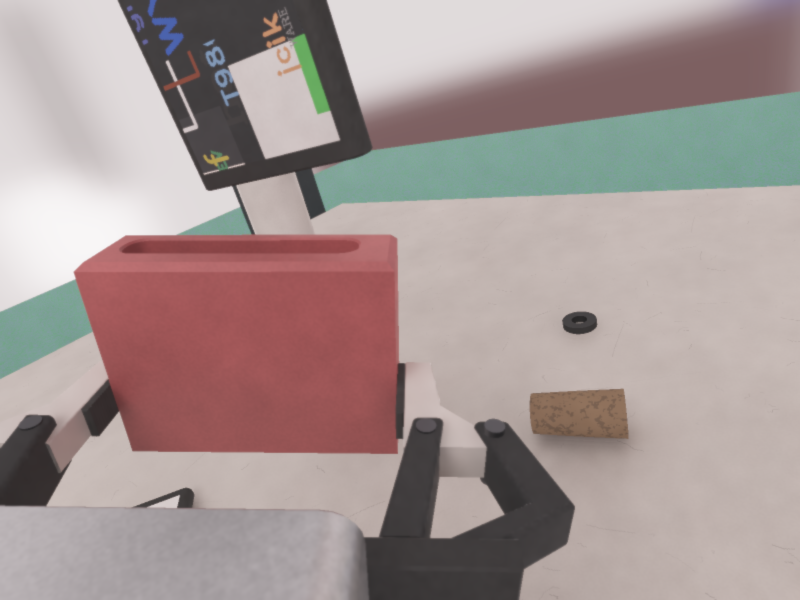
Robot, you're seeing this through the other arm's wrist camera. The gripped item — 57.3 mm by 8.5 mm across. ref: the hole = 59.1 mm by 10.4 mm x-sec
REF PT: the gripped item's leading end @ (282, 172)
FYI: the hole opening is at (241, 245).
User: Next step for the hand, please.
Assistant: Tilt the gripped item's back end 15.1° right and 5.1° towards the camera, pivoting on its tip. Roll it 24.9° counterclockwise, as seen from its back end. Shift the gripped item 13 mm left and 15 mm towards the camera. Then slide it straight in.

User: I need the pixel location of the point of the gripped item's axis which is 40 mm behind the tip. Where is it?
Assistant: (218, 8)

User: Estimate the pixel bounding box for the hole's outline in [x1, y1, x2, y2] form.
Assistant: [121, 238, 357, 252]

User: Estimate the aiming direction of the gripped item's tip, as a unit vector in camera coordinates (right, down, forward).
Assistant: [0.29, 0.86, 0.42]

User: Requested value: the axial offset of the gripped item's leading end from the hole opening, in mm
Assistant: 14 mm

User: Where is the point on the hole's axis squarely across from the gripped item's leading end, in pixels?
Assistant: (231, 189)

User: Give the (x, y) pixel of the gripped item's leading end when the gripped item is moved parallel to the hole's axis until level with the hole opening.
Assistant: (288, 222)

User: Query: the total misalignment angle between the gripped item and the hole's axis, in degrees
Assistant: 15.9°
